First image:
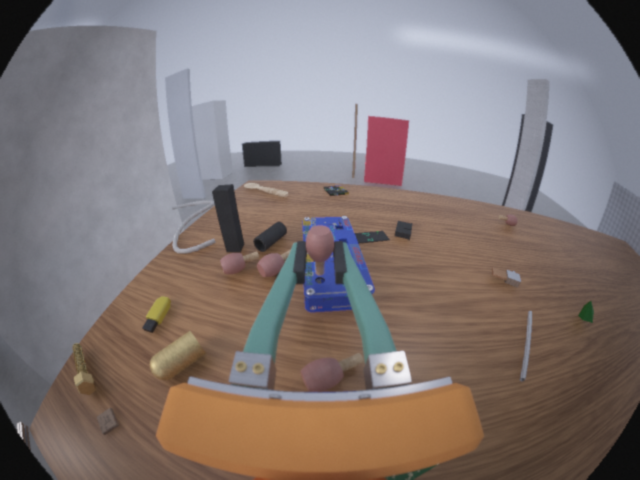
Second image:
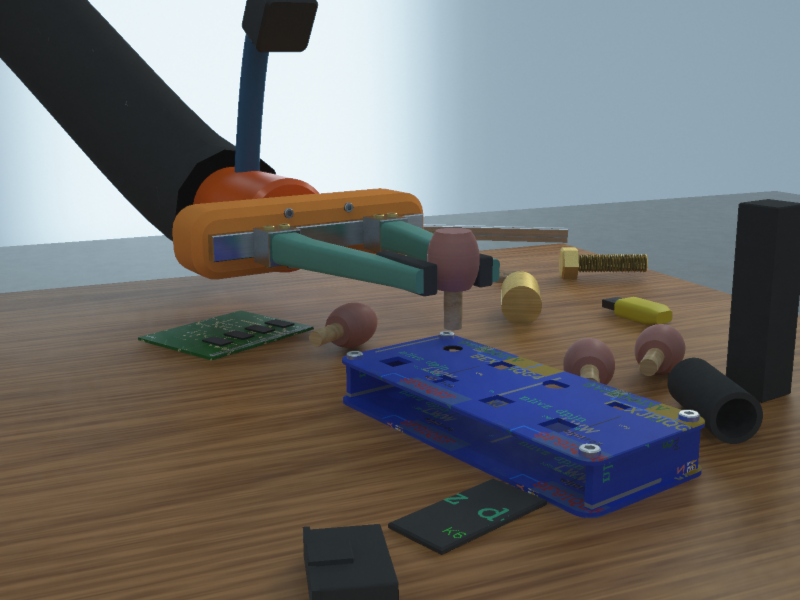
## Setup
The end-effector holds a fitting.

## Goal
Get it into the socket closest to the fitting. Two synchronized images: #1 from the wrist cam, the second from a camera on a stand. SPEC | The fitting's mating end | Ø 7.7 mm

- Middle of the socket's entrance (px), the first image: [320, 280]
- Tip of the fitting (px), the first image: [320, 272]
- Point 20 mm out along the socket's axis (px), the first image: [320, 262]
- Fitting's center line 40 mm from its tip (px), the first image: [320, 231]
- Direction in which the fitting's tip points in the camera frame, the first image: [0.00, 0.84, 0.54]
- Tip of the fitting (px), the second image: [452, 327]
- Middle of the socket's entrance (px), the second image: [452, 348]
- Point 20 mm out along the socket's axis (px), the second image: [453, 301]
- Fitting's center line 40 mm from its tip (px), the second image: [453, 232]
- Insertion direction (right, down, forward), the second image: [0.01, 0.97, 0.24]
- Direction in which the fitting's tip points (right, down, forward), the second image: [0.01, 0.97, 0.24]
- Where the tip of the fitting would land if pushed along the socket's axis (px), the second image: [452, 348]
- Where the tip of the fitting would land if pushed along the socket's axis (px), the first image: [320, 280]
